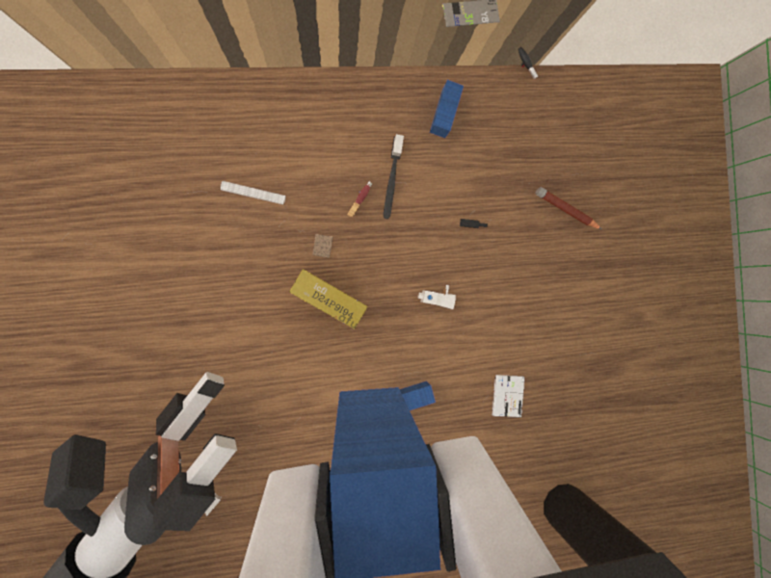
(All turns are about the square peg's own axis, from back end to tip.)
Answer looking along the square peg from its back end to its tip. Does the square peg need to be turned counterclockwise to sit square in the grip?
yes
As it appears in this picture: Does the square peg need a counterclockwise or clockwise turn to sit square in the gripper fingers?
counterclockwise
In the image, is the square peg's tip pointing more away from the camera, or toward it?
away
